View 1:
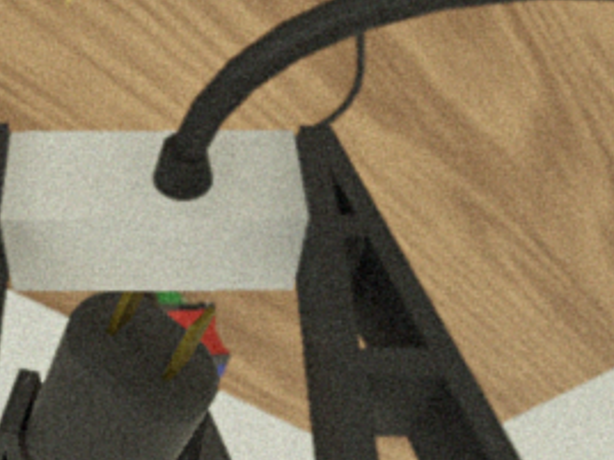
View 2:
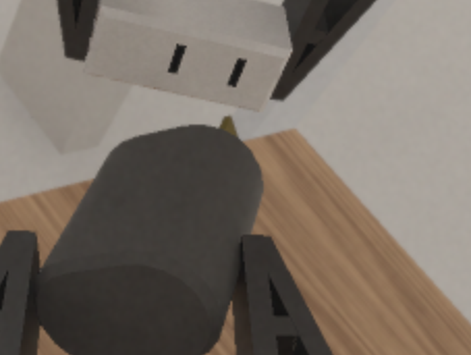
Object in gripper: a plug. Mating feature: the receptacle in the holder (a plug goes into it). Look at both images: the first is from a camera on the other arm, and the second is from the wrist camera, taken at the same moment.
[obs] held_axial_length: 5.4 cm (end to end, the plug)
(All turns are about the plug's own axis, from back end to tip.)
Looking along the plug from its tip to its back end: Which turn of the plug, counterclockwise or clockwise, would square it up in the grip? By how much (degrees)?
Counterclockwise, 22.9 degrees
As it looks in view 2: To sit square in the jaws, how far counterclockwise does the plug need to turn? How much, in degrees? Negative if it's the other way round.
-22.9
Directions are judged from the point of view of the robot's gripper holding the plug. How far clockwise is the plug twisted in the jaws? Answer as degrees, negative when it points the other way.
-22.9
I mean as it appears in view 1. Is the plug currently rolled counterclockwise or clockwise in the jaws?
Clockwise
